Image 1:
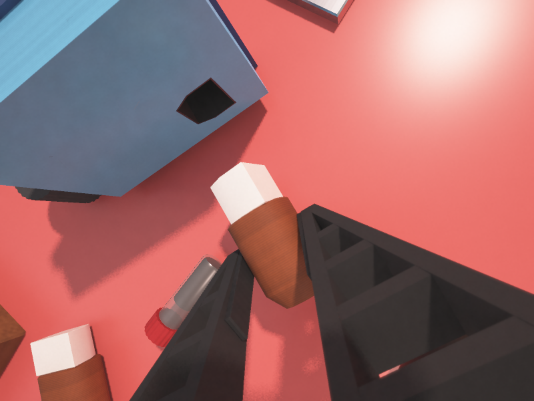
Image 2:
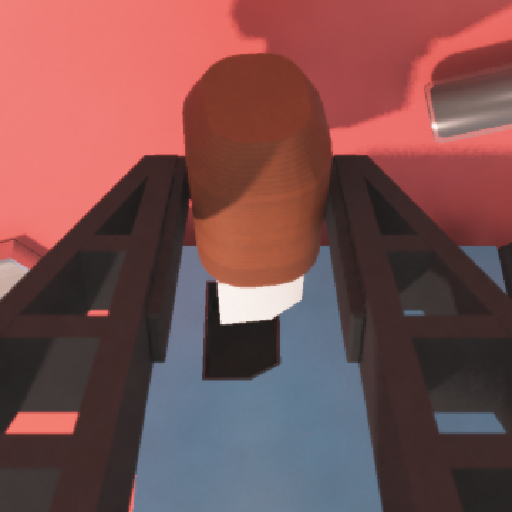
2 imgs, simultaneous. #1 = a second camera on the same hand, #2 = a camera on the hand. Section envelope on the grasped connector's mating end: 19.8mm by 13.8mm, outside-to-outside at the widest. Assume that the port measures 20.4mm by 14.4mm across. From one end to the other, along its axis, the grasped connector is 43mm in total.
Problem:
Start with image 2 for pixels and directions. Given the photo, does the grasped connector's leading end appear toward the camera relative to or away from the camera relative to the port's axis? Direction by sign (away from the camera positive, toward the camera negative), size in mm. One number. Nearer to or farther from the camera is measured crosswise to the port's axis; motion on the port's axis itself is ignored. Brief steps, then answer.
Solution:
Image 2: tip at (255, 269), port at (242, 328)
Image 1: tip at (236, 175), port at (206, 104)
Let g be the gap along the axis, d the offset away from image 2's camera, and s the offset to the right in image 2
s ≈ 2.9 mm
In image 2 it looks 10.1 mm out along the axis: 0.37 g + 0.93 d - 0.02 s = 10.1
In image 1 it looks 23.1 mm out along the axis: 0.87 g + 0.48 d + 0.12 s = 23.1
Solving: g = 25.8 mm, d = 0.7 mm
Answer: 0.7
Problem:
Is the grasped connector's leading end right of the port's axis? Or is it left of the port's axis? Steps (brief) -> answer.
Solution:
Tip at (255, 269), port at (242, 328)
Gap along the axis ≈ 25.9 mm
Pushed straight in, it lands at (256, 326)
Its miss has a component of 14.0 px right
Scale that way ≈ 4.87 px/mm
Offset = 14.0 / 4.87 = 2.9 mm
Answer: right
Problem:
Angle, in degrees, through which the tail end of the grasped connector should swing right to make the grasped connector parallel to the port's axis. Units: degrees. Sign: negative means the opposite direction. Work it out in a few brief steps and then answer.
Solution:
Tip at (255, 269)
30 mm back along its center line: (255, 160)
If it were straight, that would be at (255, 171)
The difference has a component of 0.6 px right
At about 7.17 px/mm, that's 0.6 / 7.17 = 0.1 mm
Its tail end leans asin(0.1 / 30) = 0° that way
Answer: 0
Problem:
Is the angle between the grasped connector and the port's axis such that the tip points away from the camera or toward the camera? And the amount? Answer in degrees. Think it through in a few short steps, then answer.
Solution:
If it were straight, the grasped connector would be seen about 27° from end-on
It's seen about 30° from end-on
Its tail end leans 30 - 27 = 3° away from the camera, so its tip points toward the camera
Answer: toward, 3°
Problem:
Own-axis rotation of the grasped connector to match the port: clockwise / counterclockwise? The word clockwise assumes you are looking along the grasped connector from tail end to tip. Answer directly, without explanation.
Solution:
clockwise
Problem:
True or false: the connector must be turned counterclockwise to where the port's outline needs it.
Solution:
False
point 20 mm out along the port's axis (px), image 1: (234, 154)
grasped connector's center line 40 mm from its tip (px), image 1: (301, 285)
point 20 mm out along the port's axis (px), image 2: (240, 286)
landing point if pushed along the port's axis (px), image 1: (199, 110)
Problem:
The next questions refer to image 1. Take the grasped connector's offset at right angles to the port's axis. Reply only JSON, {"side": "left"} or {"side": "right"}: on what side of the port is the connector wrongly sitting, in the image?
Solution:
{"side": "left"}
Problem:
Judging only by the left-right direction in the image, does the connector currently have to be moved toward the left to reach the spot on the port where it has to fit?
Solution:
No
